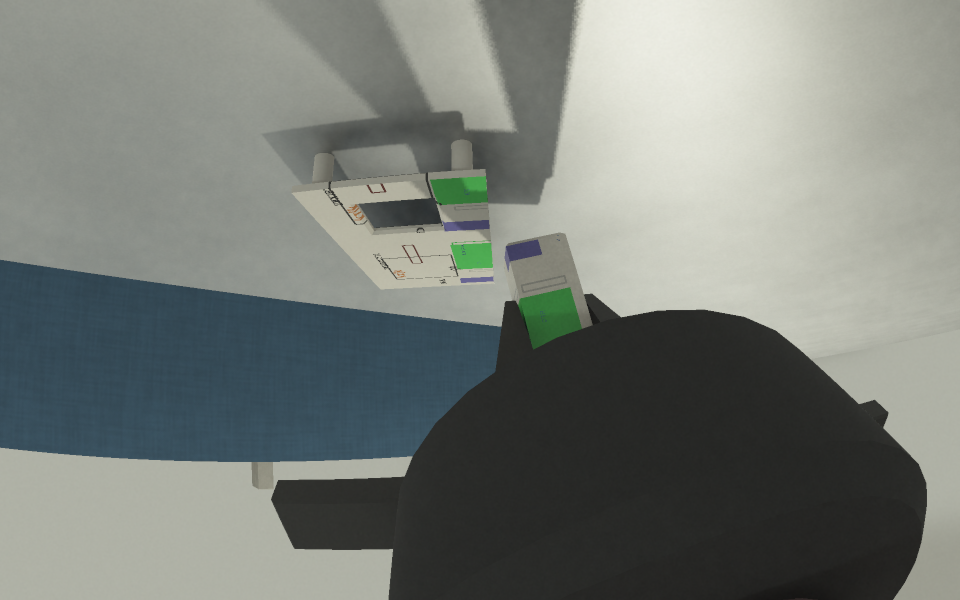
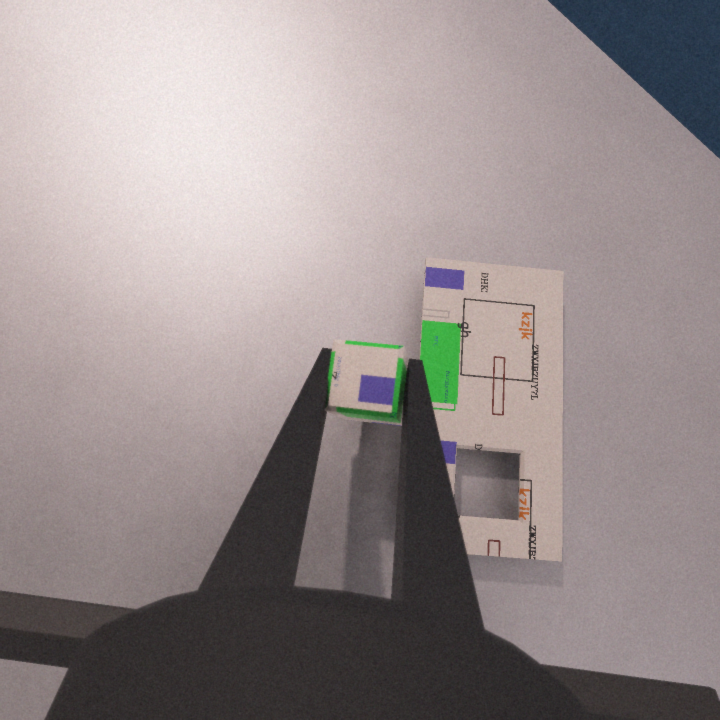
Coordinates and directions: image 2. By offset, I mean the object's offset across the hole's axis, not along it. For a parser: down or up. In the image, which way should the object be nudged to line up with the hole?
down
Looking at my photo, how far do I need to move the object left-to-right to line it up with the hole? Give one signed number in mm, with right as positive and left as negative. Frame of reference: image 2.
+33.0 mm
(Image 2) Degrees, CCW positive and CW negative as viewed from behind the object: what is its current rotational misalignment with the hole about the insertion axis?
-2.6°
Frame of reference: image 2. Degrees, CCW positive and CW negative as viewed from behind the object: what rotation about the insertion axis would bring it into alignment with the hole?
2.6°
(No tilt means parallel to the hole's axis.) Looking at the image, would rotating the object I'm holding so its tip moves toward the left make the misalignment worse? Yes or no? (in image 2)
No
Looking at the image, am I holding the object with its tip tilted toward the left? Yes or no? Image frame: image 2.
No
